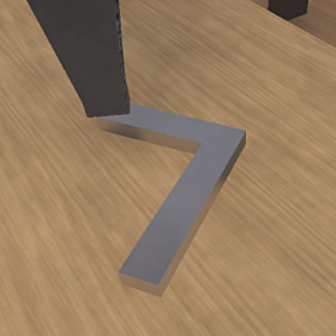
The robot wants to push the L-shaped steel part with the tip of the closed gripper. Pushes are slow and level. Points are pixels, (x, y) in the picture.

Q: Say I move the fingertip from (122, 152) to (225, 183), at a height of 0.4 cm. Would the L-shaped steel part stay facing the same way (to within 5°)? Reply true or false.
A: true
